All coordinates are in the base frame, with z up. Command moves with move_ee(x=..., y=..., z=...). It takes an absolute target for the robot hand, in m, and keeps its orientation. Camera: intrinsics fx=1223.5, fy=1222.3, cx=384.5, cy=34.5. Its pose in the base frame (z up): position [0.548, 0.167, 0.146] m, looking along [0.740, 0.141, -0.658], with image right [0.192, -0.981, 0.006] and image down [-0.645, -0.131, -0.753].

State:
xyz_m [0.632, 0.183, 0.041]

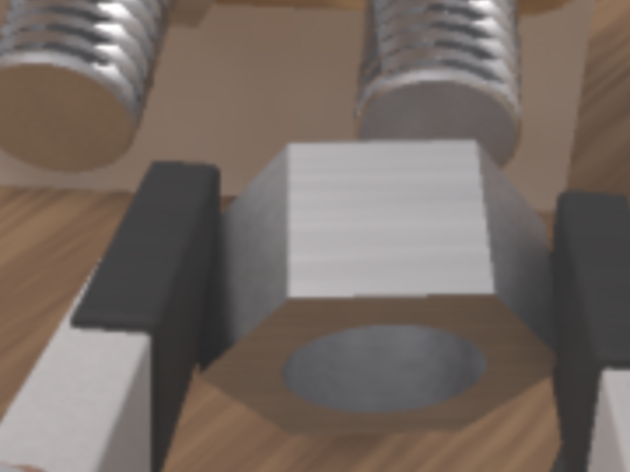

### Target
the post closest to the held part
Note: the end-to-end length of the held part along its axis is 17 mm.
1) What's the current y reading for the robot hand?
0.183
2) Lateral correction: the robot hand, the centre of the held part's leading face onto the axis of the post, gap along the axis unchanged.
move_ee(x=0.633, y=0.177, z=0.043)
